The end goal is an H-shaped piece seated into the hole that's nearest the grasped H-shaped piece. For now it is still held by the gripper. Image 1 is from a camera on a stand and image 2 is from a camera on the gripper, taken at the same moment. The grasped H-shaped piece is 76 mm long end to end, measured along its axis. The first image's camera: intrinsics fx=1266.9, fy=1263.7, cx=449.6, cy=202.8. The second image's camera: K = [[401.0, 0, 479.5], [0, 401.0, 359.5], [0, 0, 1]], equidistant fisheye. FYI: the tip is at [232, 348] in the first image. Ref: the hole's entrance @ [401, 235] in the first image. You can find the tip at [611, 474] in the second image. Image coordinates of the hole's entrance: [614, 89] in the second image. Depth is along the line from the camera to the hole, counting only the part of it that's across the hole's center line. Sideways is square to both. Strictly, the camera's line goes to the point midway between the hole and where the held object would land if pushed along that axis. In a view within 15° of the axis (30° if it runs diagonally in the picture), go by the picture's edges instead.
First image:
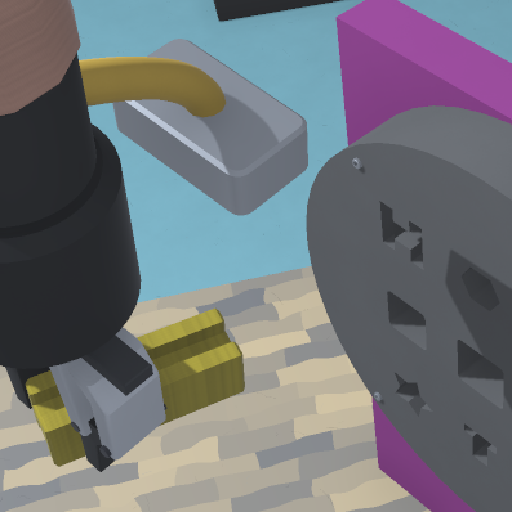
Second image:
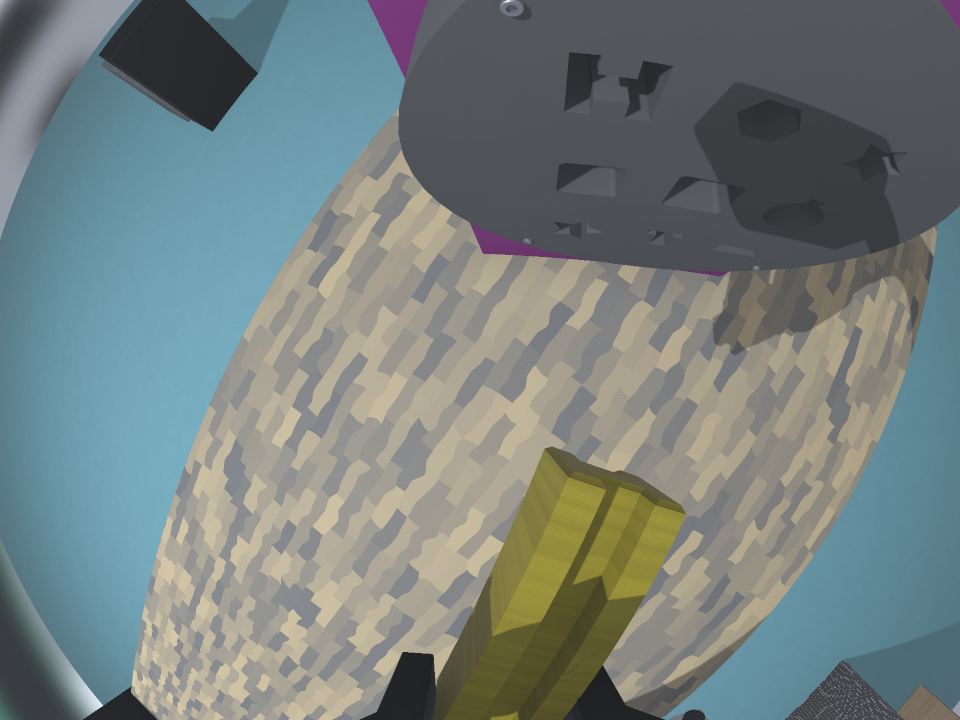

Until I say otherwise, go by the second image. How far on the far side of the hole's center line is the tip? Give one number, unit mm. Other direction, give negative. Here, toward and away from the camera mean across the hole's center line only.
-5.3

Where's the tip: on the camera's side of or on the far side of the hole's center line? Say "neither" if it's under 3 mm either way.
Camera's side

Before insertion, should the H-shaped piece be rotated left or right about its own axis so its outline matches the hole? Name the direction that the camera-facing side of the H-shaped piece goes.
Left

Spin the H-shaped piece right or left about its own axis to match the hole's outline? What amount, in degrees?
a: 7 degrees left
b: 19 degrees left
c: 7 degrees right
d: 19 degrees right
a

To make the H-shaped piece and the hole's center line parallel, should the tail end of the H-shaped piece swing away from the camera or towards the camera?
Away

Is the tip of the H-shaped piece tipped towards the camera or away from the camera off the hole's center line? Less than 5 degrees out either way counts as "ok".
Away

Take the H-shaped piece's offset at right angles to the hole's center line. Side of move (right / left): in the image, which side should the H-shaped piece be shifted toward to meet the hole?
Left

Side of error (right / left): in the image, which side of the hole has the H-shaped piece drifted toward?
Right
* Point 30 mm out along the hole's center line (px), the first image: [350, 272]
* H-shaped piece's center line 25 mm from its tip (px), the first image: [171, 372]
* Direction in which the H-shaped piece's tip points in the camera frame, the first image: [0.87, -0.32, 0.38]
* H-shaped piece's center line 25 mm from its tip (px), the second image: [563, 579]
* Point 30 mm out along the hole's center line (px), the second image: [620, 187]
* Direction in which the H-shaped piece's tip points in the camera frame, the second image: [0.36, -0.93, 0.02]
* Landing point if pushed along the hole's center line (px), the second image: [618, 76]
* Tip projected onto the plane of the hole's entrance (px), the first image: [401, 226]

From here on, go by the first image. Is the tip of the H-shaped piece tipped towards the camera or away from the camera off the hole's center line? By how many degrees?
8 degrees towards

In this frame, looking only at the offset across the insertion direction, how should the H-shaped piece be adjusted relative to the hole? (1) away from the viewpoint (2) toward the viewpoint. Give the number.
1
